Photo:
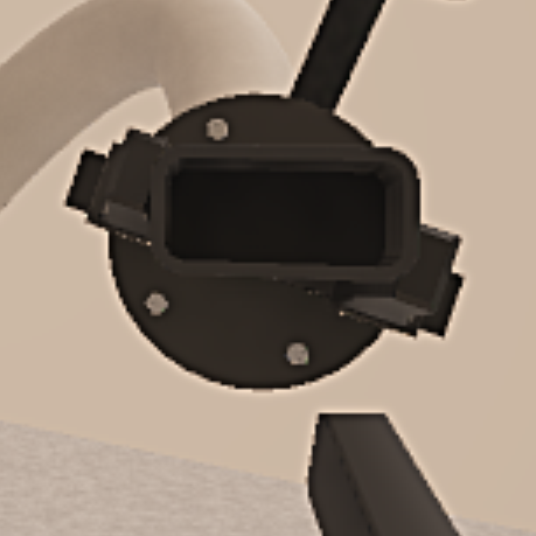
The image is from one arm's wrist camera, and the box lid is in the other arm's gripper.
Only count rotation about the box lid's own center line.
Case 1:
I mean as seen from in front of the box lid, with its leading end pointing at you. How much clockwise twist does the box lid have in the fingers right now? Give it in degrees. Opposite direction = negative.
-18
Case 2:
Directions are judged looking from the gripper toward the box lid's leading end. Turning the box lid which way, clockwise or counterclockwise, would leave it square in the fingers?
Counterclockwise
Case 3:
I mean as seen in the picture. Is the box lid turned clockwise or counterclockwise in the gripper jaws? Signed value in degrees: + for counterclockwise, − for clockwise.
18
